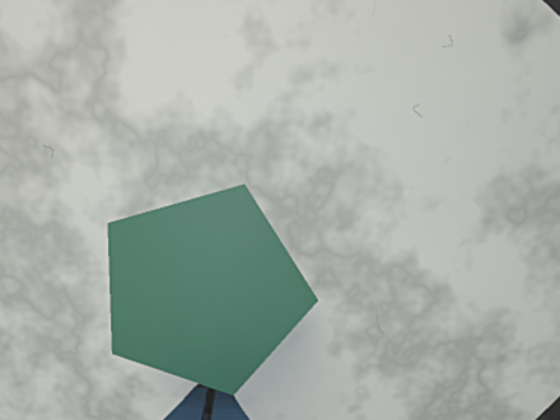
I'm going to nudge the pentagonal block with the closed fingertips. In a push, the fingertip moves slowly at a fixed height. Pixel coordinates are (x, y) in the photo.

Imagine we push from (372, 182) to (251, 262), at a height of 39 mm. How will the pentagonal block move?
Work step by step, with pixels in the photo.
In the photo, it goes mostly left.
The center of mass is at (207, 279). Projected to the push's height, it's at (204, 291).
The push's line passes through the center of mass.
Pushing left, through the center of mass, slides it with almost no turn.
Answer: It slides along with almost no turn.
